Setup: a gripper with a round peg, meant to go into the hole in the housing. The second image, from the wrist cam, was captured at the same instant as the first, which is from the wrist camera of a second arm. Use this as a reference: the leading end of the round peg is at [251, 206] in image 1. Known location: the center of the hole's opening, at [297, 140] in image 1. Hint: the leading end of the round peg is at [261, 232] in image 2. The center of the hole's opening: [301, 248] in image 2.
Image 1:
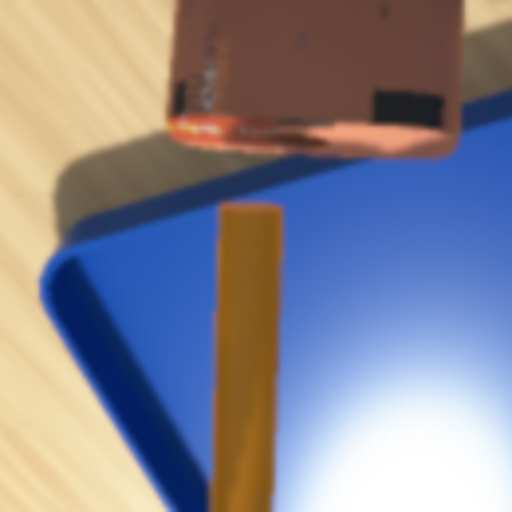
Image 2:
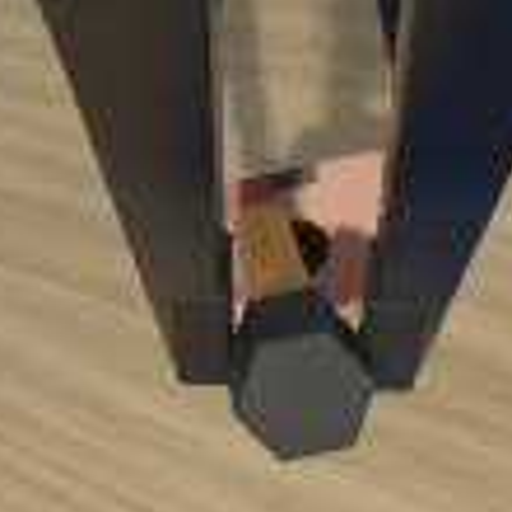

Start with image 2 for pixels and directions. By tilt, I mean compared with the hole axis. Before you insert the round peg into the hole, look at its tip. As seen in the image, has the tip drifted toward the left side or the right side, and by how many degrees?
The left side, 5 degrees
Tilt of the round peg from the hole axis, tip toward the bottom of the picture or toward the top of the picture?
Up
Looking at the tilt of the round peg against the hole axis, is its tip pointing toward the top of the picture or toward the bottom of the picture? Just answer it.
Up
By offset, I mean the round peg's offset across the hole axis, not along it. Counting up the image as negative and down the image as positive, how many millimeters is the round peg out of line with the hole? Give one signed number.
-2.3 mm
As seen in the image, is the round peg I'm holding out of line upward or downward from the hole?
upward
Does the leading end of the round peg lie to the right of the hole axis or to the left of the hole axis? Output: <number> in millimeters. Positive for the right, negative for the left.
-6.3
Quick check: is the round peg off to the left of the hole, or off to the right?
It's off to the left.
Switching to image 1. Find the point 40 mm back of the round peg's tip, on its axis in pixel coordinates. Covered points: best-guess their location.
[243, 482]
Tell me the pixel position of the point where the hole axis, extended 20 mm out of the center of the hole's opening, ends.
[288, 280]
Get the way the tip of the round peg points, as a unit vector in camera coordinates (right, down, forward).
[0.04, -1.00, -0.07]
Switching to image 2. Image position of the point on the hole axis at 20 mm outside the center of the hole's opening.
[301, 244]
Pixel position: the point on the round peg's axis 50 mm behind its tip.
[285, 320]
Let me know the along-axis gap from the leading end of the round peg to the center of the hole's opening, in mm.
10.4 mm
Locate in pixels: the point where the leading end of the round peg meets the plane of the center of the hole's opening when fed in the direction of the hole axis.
[262, 234]
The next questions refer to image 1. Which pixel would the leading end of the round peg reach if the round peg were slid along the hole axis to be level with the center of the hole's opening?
[256, 133]
